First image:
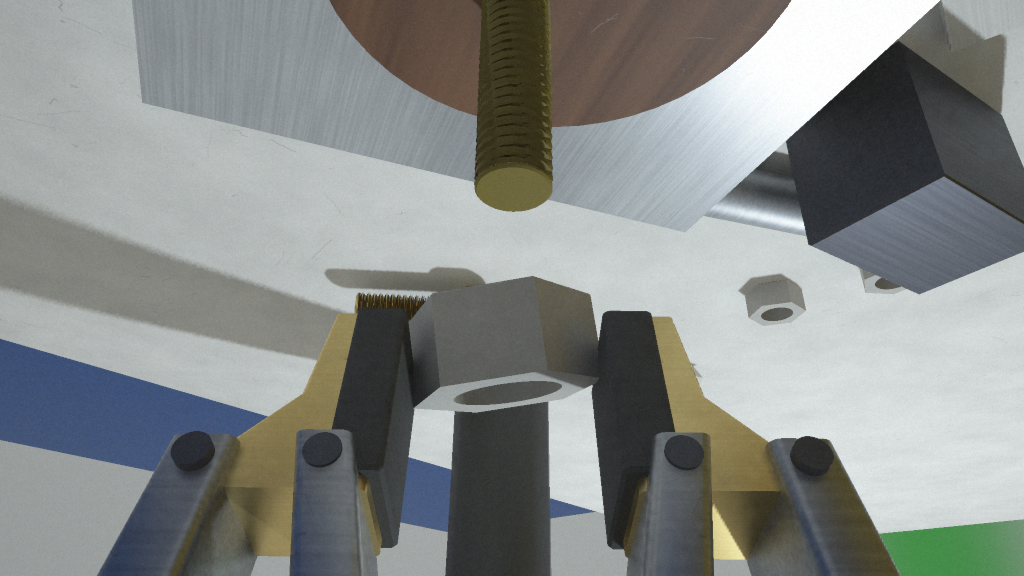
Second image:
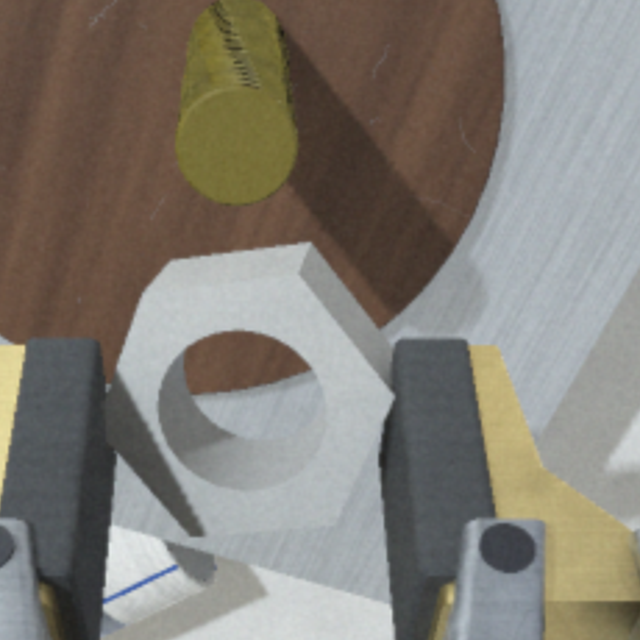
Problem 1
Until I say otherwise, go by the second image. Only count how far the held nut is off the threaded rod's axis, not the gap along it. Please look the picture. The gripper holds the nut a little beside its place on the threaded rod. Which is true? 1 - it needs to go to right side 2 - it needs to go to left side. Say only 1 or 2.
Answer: 2
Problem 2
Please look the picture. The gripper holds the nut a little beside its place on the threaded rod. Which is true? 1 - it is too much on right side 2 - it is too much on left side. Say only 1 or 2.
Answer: 1
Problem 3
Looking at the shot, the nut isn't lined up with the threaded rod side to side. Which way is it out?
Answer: Right
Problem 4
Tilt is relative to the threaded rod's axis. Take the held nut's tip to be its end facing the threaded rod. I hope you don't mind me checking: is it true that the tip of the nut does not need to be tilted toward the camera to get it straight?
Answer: No
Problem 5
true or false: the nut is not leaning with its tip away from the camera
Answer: false
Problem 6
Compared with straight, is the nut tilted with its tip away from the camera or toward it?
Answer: It's tilted with its tip away from the camera.
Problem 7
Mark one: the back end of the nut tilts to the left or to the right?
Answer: left
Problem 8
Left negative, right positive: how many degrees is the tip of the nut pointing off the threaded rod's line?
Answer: 8°
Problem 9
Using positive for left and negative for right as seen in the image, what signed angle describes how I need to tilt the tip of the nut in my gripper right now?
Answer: 8°
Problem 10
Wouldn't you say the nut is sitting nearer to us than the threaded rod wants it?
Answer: No
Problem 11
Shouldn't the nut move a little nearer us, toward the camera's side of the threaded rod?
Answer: Yes
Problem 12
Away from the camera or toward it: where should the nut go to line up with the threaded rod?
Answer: Toward it
